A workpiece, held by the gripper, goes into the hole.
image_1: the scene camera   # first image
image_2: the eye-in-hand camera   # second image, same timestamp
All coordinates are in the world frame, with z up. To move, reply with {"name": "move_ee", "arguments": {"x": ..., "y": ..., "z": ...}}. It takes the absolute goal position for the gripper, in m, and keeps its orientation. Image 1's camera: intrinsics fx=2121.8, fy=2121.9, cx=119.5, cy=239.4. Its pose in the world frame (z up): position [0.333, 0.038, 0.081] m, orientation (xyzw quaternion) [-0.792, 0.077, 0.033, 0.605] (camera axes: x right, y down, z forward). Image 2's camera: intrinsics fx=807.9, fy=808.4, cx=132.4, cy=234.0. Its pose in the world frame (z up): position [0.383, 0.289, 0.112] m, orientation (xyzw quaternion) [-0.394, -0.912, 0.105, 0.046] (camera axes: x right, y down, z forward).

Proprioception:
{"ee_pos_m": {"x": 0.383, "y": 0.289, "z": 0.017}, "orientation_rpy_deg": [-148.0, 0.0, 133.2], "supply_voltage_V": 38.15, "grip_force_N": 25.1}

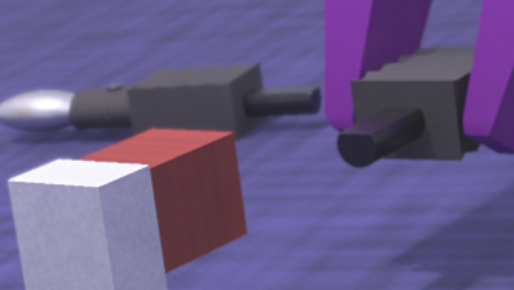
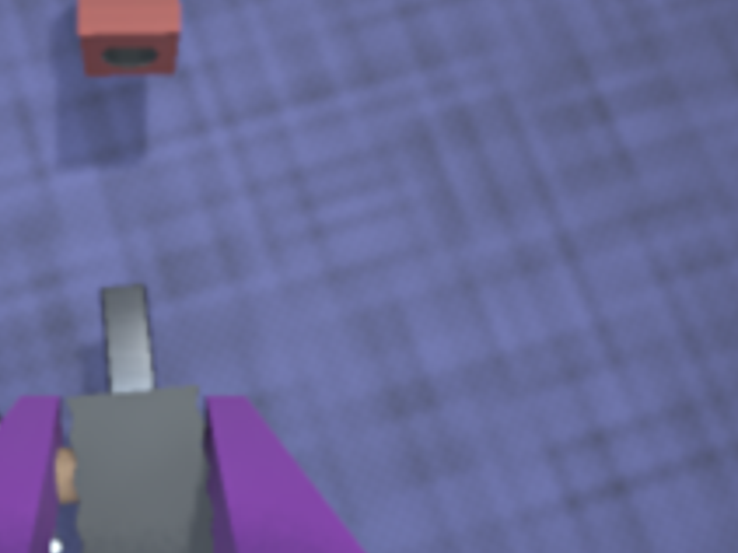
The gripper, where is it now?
{"x": 0.383, "y": 0.289, "z": 0.017}

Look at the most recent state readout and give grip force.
25.1 N

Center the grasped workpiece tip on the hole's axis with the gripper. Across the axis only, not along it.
{"name": "move_ee", "arguments": {"x": 0.382, "y": 0.290, "z": 0.021}}
